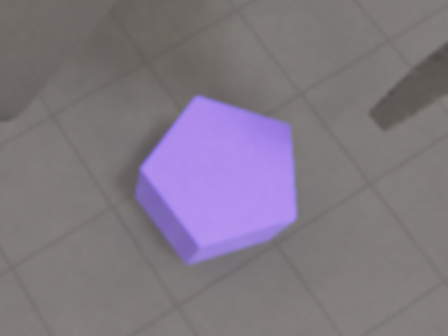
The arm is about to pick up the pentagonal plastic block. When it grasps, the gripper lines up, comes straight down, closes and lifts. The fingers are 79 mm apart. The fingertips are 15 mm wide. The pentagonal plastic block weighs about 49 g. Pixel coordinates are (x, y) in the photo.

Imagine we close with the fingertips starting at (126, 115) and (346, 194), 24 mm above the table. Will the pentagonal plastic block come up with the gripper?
Yes
